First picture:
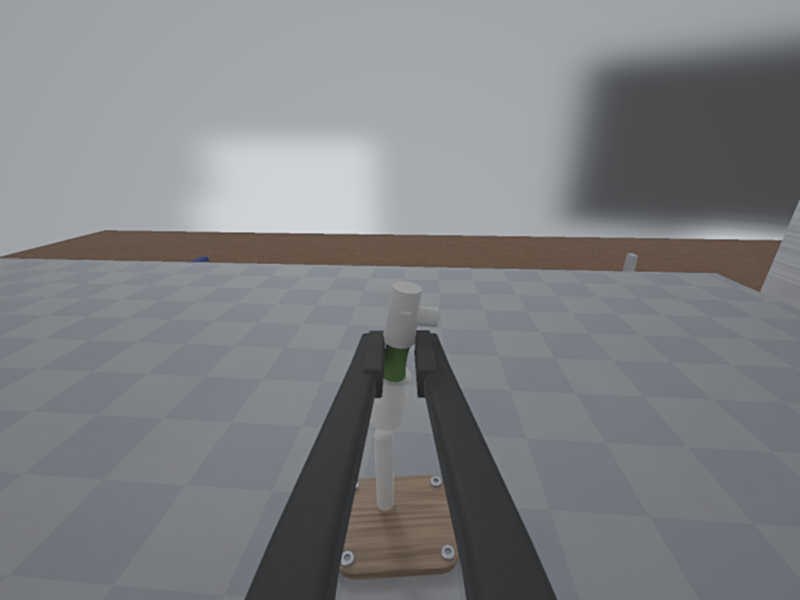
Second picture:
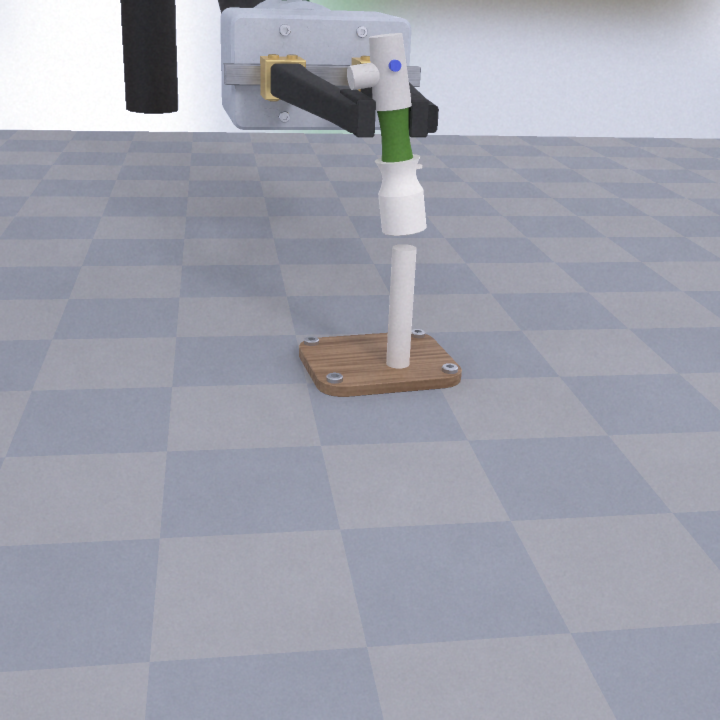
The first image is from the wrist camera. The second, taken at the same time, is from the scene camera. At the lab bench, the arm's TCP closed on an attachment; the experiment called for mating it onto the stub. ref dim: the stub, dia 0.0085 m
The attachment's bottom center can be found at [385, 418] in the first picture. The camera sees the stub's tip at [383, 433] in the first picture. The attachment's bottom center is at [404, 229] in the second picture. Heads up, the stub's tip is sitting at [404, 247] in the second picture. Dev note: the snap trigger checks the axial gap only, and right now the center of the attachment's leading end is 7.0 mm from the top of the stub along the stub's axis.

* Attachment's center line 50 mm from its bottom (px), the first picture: [401, 320]
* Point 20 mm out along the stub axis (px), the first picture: [382, 397]
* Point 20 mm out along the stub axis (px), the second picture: [407, 191]
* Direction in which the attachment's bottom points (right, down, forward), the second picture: [0.11, 0.92, 0.38]
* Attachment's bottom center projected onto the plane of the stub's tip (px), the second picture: [403, 249]
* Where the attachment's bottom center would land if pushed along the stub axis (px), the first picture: [386, 430]
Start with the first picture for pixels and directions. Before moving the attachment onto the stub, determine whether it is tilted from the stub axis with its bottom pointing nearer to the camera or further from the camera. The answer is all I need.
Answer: Further
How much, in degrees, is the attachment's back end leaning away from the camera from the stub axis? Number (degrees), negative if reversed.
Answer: -3
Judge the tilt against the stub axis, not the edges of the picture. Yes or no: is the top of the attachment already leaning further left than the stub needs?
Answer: no
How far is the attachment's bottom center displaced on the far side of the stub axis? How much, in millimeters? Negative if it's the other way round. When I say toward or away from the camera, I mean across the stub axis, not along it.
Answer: +2.0
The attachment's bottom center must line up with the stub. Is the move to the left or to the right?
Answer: Left
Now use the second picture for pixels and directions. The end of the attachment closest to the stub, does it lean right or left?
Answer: It leans right.
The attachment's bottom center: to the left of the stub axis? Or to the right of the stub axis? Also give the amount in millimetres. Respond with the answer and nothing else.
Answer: Left, 0.4 mm
